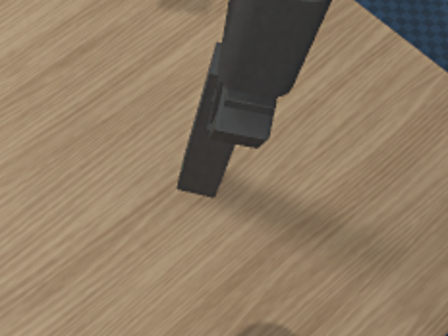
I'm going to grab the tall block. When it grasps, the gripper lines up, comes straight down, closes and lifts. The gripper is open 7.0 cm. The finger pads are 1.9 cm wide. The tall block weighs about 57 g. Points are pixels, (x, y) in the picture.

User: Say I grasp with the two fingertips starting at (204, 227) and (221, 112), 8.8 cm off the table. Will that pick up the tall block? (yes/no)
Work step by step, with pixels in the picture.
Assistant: Way in: a finger hits the tall block at (216, 57).
Answer: no
